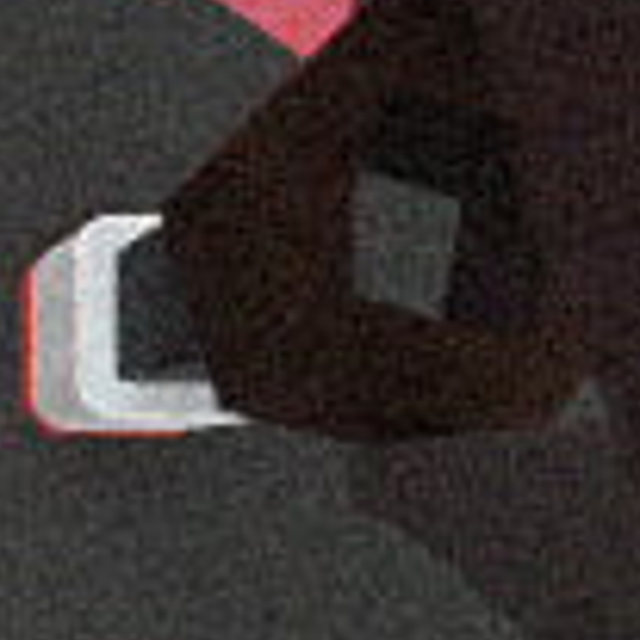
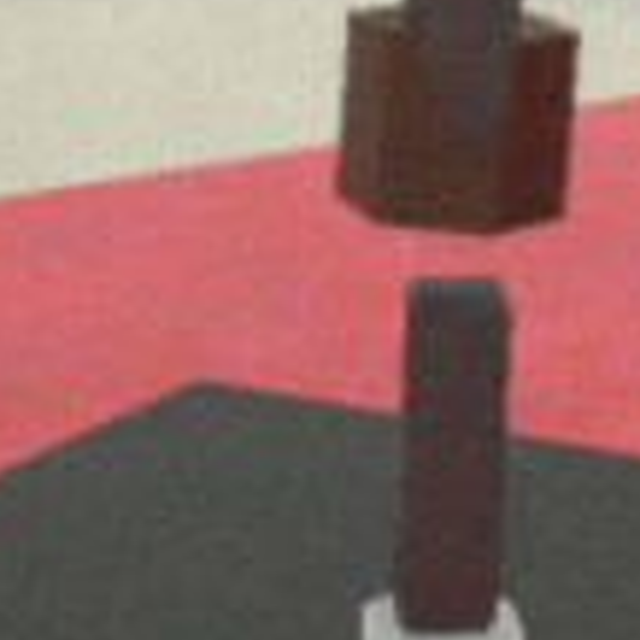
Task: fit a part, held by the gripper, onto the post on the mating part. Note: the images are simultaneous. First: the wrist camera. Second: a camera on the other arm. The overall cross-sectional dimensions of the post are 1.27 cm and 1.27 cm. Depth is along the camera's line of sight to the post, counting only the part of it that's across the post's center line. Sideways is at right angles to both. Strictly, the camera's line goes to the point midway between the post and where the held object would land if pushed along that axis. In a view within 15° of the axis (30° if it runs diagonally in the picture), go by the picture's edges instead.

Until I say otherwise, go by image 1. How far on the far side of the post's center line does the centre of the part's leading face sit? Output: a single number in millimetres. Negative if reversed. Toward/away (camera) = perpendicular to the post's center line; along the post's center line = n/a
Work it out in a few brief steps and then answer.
Image 1: leading end at (358, 264), post at (299, 270)
Image 2: leading end at (449, 208), post at (459, 284)
Let g be the gap along the axis, d the offset away from image 1's camera, and s the offset downward in image 1
s ≈ 1.1 mm
In image 1 it looks 4.1 mm out along the axis: 0.27 g + 0.96 d - 0.01 s = 4.1
In image 2 it looks 9.5 mm out along the axis: 0.97 g - 0.12 d + 0.22 s = 9.5
Solving: g = 9.7 mm, d = 1.5 mm
=> +1.5
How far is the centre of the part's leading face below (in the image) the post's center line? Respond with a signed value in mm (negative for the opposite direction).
+1.1
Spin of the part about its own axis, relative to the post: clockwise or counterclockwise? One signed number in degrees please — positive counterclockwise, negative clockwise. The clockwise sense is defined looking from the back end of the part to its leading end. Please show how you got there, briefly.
Across its leading end, its midline runs from (319, 437) to (397, 93)
Matched to the post, that would run from (359, 442) to (357, 86)
So it's rolled about 13° clockwise
=> -13
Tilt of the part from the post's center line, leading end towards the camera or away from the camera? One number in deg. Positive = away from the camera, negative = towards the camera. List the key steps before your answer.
If it were straight, the part would be seen about 17° from end-on
It's seen about 16° from end-on
Its back end leans 17 - 16 = 1° towards the camera, so its leading end points away from the camera
=> +1
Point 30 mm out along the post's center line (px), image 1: (422, 222)
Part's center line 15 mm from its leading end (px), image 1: (416, 234)
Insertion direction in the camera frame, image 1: [-0.32, 0.00, 0.95]
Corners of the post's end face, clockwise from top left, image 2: (415, 274), (496, 274), (505, 295), (421, 295)
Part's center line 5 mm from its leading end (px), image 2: (452, 169)
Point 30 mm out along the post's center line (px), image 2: (471, 51)
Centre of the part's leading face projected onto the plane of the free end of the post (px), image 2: (445, 283)
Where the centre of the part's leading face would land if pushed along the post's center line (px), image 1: (322, 277)
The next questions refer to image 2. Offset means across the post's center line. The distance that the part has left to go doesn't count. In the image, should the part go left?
No
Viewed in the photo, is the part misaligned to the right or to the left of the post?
Left
